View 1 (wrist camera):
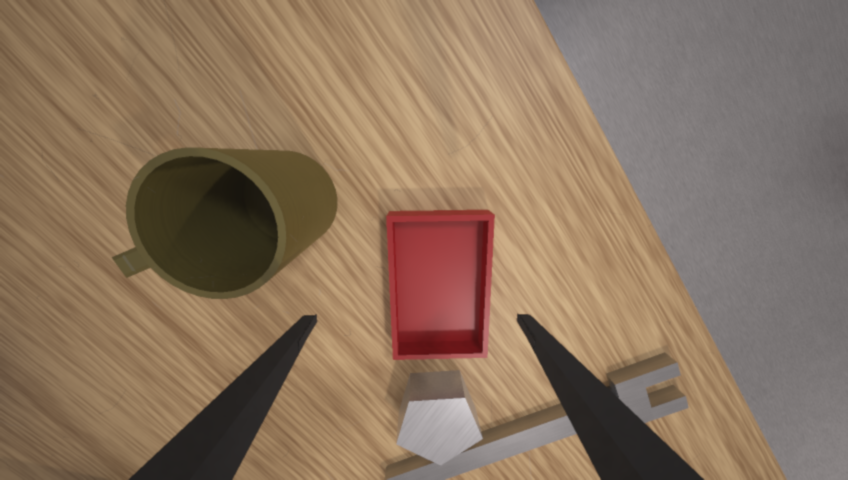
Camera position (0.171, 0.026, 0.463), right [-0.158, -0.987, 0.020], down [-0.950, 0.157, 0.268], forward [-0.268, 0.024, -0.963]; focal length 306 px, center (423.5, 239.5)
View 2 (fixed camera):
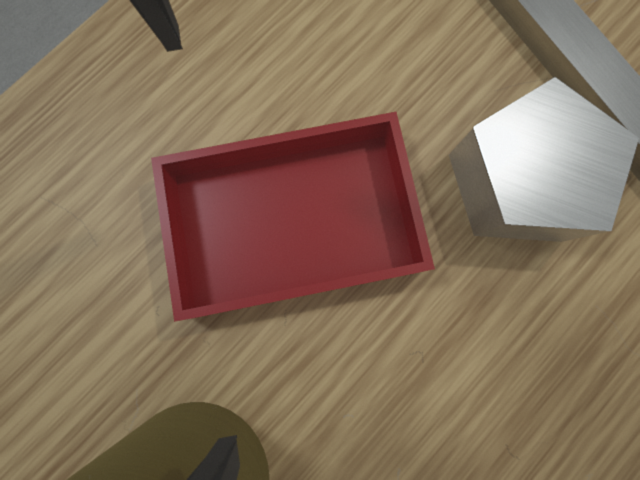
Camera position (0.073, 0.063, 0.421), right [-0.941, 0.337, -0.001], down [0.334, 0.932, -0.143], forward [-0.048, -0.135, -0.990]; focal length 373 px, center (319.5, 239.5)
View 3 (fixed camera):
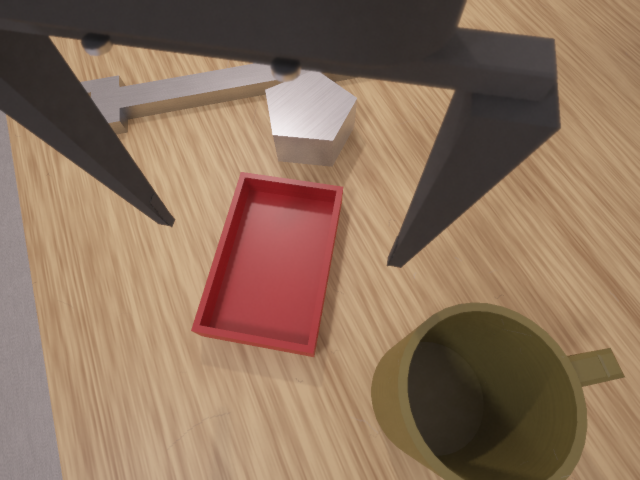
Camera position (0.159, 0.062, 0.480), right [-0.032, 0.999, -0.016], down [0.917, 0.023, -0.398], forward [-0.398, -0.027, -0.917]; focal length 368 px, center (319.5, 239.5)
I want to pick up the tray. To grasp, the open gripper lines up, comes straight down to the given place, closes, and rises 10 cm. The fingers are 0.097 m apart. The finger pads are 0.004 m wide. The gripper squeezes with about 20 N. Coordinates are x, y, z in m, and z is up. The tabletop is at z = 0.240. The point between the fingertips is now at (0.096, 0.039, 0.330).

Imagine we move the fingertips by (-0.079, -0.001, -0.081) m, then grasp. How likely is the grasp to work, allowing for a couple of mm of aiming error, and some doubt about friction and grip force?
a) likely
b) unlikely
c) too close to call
b
